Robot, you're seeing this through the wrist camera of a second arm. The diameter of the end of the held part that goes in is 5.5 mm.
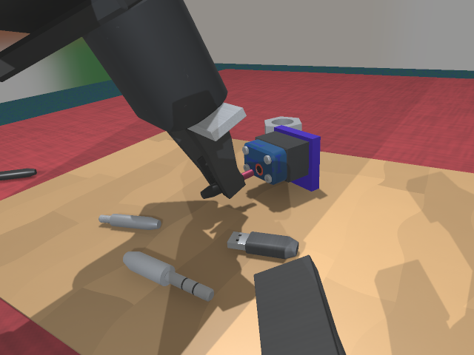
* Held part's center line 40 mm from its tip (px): (207, 193)
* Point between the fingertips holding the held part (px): (228, 185)

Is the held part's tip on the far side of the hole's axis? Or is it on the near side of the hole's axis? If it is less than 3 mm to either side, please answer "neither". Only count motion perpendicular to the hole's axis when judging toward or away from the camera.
neither
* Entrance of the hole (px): (259, 169)
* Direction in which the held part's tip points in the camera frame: [0.81, -0.37, 0.46]
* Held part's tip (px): (252, 172)
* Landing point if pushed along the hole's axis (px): (258, 169)
